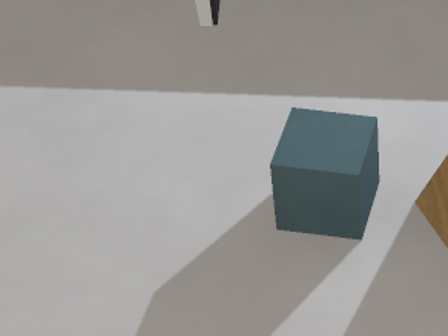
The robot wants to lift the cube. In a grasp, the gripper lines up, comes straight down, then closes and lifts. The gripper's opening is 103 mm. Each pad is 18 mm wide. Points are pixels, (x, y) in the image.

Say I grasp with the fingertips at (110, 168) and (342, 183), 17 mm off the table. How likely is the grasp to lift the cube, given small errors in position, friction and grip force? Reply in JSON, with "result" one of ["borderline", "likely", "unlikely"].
{"result": "unlikely"}
